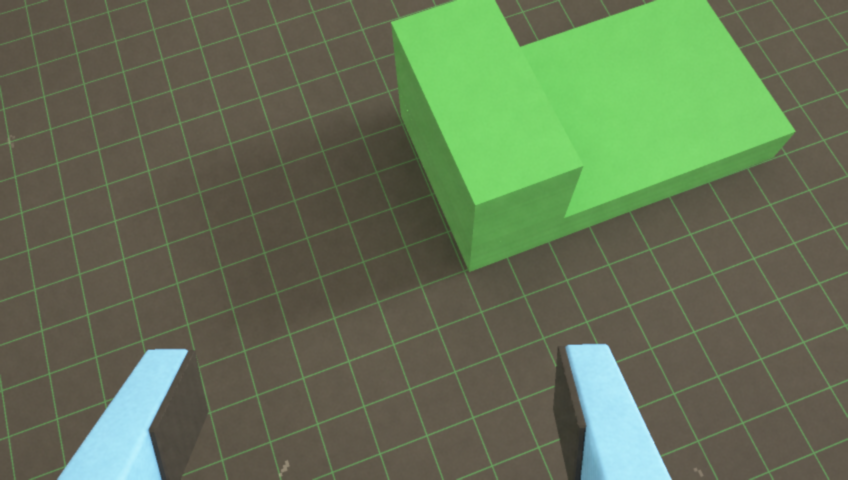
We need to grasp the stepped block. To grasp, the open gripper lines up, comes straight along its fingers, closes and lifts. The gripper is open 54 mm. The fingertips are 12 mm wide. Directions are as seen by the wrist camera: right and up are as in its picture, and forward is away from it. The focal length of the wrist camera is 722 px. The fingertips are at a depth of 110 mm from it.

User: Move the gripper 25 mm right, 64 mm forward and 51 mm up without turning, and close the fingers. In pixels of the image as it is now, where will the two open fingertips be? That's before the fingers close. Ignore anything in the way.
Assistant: [387, 119] and [611, 114]

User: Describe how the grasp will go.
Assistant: It's held firmly, and lifts cleanly.

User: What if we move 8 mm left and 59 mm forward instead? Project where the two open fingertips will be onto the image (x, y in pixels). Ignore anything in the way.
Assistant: [245, 332] and [474, 329]

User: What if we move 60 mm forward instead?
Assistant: [279, 332] and [508, 329]

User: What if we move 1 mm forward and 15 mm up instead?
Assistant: [205, 286] and [553, 281]
